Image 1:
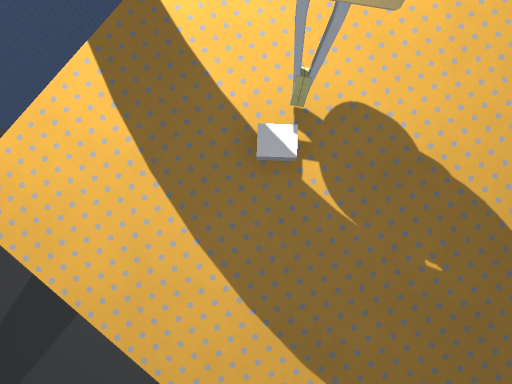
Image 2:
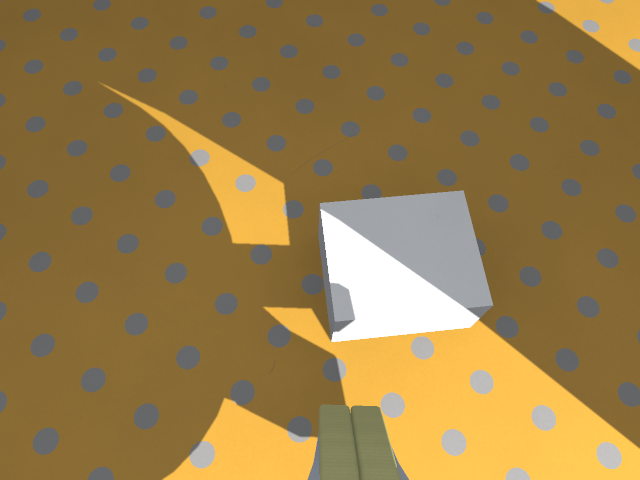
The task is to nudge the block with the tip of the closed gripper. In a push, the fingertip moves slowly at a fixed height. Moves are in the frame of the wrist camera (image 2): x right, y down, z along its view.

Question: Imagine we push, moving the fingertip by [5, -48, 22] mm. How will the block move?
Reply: It slides, and turns clockwise by about 40° (seen from above).

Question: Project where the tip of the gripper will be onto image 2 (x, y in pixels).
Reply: [362, 241]
